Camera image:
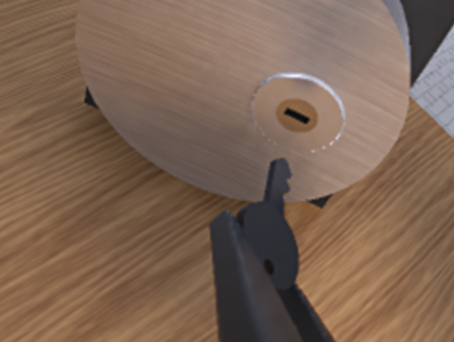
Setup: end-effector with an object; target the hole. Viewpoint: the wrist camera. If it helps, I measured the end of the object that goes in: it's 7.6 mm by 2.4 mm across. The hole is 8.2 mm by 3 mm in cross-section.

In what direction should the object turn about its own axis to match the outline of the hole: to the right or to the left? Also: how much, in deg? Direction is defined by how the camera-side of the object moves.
Left, 29°
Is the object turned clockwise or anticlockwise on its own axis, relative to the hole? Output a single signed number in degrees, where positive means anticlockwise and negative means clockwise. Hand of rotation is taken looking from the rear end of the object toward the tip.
-29
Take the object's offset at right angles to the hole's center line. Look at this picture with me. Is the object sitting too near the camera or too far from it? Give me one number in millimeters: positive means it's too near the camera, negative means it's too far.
-2.5 mm
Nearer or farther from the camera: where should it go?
nearer
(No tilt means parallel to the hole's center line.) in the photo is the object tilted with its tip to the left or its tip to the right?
left
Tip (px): [282, 161]
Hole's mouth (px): [297, 115]
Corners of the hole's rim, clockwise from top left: [286, 106], [310, 118], [306, 124], [283, 113]
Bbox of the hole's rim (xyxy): [283, 106, 310, 124]
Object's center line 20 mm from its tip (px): [274, 212]
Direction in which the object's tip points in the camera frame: [0.33, -0.77, 0.55]
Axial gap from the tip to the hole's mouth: 19.1 mm
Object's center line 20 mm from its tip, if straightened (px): [267, 212]
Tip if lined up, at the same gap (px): [286, 156]
